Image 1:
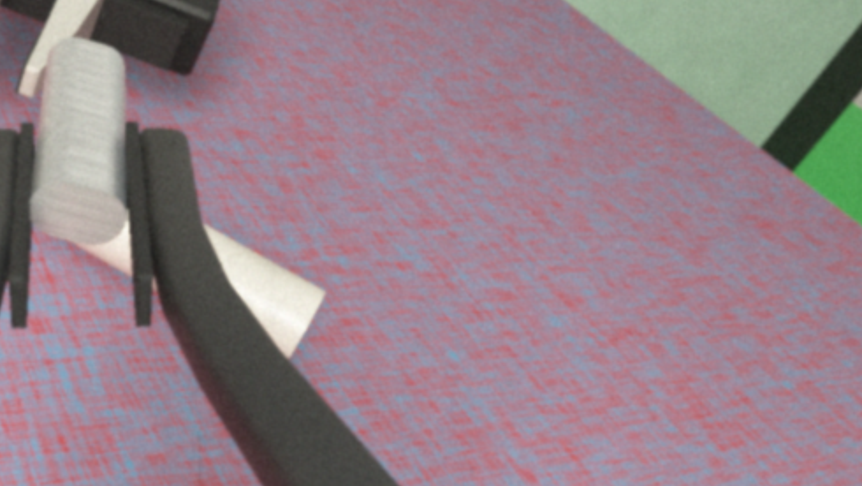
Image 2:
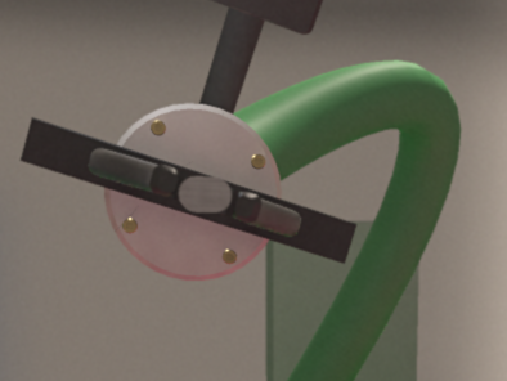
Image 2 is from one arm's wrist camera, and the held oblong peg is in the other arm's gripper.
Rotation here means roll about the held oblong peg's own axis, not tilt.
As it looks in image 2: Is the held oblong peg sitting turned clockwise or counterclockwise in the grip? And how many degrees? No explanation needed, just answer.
17° counterclockwise
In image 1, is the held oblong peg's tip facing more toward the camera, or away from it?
away
